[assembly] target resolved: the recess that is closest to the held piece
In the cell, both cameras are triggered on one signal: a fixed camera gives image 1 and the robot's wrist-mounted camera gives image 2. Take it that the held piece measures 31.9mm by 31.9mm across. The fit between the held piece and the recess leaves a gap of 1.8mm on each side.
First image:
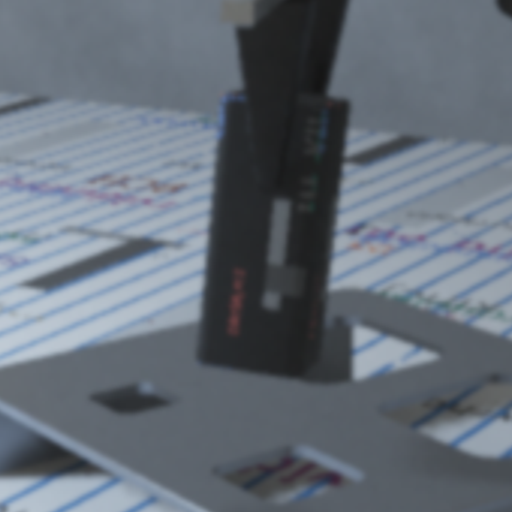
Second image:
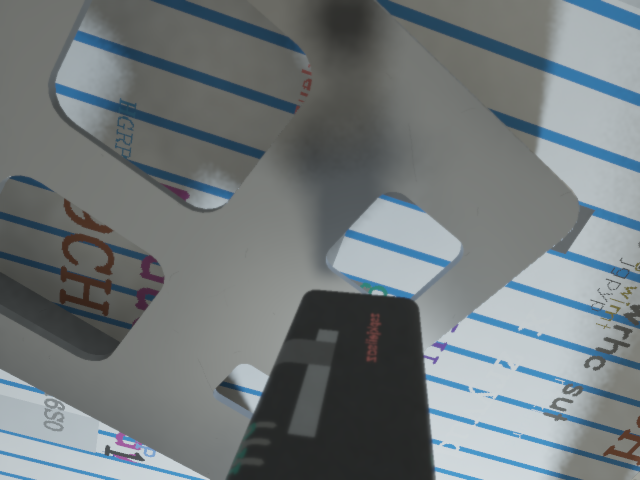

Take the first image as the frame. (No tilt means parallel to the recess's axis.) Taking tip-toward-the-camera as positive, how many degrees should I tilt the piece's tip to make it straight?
-5 degrees

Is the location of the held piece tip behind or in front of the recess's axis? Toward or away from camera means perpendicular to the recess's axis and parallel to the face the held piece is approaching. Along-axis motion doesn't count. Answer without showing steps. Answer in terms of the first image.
Behind

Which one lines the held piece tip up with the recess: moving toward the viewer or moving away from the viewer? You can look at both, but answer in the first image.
Toward

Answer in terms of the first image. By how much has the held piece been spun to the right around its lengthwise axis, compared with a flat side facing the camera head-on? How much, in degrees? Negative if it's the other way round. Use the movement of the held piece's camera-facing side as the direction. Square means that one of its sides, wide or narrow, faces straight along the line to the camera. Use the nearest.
-13

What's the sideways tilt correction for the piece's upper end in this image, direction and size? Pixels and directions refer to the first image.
Left, 6°

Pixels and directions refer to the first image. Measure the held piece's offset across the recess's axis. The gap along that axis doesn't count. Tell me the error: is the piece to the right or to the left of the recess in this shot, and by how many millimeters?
To the left, 8.4 millimeters

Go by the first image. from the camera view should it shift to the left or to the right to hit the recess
to the right

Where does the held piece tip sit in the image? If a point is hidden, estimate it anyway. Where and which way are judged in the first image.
[258, 361]

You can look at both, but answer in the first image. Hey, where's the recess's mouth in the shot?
[287, 473]

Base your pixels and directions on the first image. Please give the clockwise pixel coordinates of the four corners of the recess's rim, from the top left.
[203, 469], [298, 442], [372, 477], [274, 506]

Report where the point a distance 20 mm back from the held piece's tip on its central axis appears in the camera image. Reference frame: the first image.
[265, 294]

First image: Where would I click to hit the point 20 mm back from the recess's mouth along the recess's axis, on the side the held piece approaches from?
[287, 408]

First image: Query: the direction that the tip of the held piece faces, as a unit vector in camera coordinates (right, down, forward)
[-0.08, 0.93, 0.36]

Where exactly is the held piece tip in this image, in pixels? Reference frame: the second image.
[357, 342]

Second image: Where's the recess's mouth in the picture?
[393, 256]

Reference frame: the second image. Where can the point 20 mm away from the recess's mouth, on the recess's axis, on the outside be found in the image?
[400, 289]

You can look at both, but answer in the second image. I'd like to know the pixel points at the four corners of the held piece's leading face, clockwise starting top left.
[304, 289], [418, 299], [408, 392], [304, 379]

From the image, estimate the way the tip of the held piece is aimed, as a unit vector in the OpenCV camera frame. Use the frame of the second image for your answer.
[0.17, -0.36, 0.92]

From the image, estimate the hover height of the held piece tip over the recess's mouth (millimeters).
29.5

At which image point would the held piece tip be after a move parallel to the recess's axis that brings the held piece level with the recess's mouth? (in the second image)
[355, 285]

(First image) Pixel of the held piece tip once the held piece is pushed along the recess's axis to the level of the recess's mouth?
[259, 455]
